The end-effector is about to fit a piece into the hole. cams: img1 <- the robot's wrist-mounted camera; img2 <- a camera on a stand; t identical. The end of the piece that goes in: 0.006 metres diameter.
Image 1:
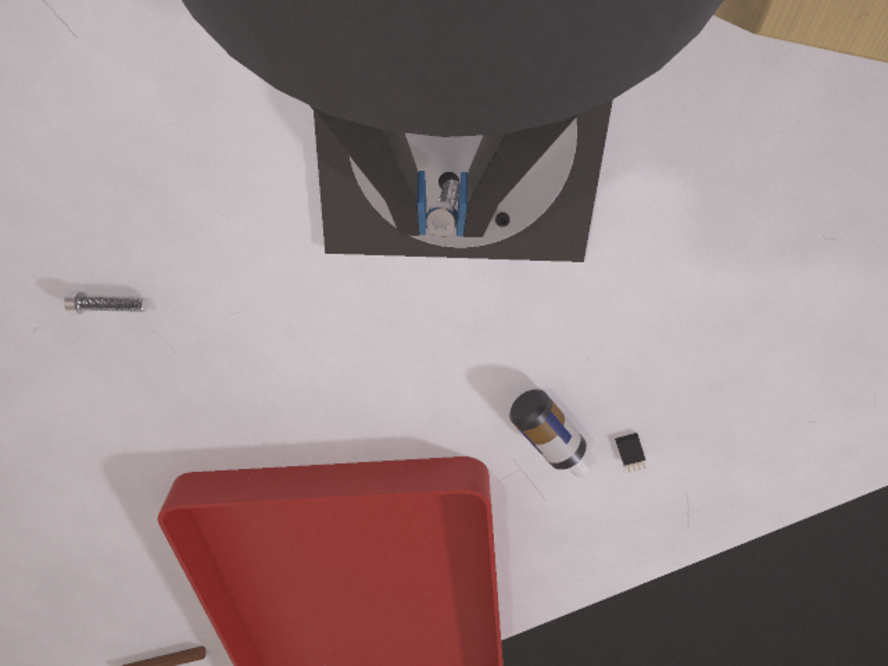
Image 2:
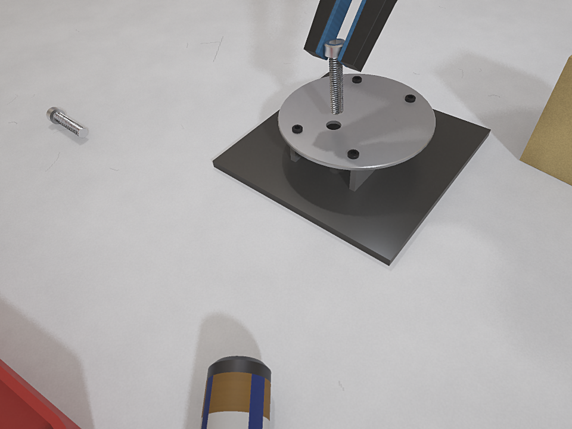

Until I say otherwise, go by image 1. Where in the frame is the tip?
(452, 188)

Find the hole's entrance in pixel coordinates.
(448, 182)

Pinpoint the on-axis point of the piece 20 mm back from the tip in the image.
(445, 209)

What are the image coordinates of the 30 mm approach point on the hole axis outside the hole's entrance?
(448, 219)

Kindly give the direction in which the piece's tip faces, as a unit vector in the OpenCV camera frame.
[0.11, -0.51, 0.85]

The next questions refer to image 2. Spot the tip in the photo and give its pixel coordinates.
(336, 111)

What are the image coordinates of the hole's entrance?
(333, 125)

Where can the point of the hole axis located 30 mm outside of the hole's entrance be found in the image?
(335, 66)

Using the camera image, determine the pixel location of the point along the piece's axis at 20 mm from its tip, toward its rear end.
(336, 69)

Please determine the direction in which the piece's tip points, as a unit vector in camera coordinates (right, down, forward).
[0.10, 0.74, 0.67]

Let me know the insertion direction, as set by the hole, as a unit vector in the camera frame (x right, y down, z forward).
[0.06, 0.66, 0.75]

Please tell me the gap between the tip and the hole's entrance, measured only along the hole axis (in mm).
7.4 mm

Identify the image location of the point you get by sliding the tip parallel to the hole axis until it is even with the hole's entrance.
(336, 125)

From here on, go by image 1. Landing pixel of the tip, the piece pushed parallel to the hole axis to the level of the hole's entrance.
(452, 179)

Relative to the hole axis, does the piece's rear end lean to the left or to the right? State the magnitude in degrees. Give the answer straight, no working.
left, 6°

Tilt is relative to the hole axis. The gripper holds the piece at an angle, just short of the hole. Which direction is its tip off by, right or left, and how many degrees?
Right, 6 degrees

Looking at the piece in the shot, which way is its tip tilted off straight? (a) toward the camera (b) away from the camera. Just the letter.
b

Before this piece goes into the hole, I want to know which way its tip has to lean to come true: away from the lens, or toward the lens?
Toward the lens

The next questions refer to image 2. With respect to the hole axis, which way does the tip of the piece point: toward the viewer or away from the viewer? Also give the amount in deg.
toward, 7°

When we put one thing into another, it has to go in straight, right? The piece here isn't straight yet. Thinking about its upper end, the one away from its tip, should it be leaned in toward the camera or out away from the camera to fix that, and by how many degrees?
In toward the camera, 7 degrees.
